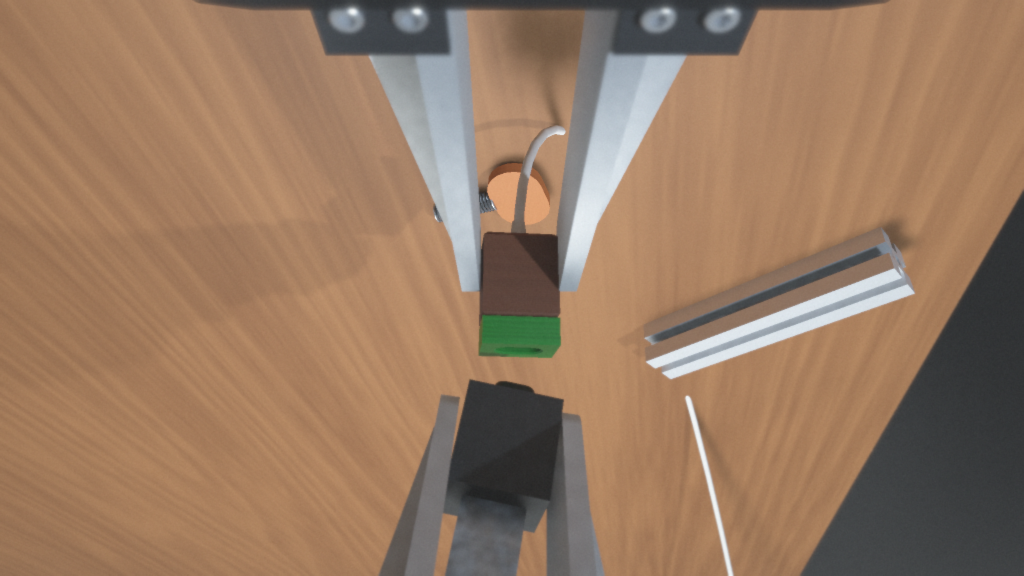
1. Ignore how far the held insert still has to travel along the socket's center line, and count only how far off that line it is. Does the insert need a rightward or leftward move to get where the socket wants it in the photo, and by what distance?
Rightward, 0.9 mm
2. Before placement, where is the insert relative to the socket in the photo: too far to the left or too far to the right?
It's too far to the left.
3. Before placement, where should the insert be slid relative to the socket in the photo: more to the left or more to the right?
It should be slid more to the right.
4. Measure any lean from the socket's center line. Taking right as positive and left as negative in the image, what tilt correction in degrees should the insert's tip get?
-9°
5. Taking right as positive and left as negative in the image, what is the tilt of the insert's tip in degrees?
9°
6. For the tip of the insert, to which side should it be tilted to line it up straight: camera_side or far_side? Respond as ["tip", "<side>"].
["tip", "camera_side"]
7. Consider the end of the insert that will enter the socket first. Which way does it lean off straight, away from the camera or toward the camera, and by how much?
Away from the camera, 19°
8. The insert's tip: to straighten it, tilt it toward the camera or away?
Toward, by 19°.
